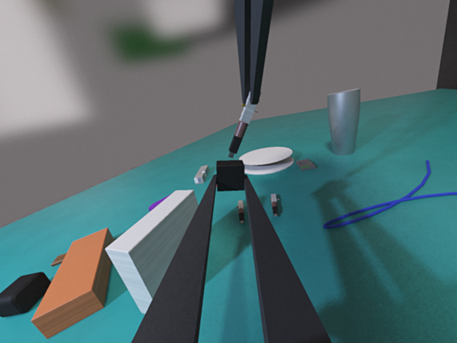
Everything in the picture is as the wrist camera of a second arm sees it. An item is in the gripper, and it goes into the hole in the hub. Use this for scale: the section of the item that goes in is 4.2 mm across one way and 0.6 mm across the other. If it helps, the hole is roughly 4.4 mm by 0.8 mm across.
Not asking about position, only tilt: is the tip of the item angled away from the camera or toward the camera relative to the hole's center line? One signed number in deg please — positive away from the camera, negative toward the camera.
0
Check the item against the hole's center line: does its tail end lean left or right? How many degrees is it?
Right, 21°
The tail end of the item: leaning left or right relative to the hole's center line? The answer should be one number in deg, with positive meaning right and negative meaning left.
+21
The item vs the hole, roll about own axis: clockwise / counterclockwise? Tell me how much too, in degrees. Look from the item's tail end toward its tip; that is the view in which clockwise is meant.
Can't tell exactly from this view: somewhere between 62° clockwise and 26° counterclockwise. A closer look or another angle would help.
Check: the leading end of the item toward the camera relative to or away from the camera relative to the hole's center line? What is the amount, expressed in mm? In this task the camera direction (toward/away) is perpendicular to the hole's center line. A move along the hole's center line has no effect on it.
Can't tell exactly from this view: probably between 5.0 mm toward and 6.0 mm away. A closer look or another angle would help.
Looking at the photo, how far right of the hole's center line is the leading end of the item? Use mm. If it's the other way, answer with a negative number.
+0.8
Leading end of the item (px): (230, 157)
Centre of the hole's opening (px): (229, 161)
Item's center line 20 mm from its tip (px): (239, 133)
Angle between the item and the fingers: 21°
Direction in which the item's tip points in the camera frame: [-0.35, 0.88, 0.33]
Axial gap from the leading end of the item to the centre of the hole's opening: 3.3 mm
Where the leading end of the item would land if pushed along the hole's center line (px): (230, 161)
